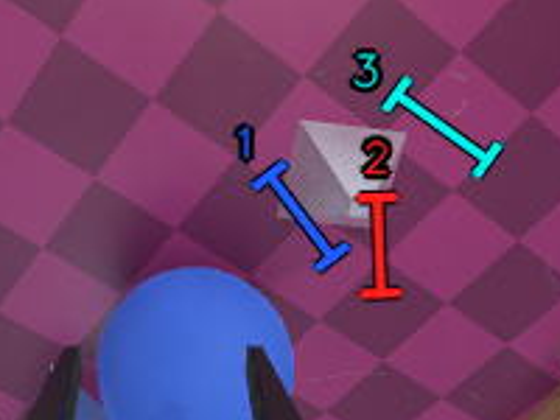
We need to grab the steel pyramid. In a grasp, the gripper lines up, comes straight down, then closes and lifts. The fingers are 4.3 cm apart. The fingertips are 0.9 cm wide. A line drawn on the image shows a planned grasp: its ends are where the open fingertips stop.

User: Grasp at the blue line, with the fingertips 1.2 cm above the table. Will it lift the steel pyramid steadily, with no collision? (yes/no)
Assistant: no
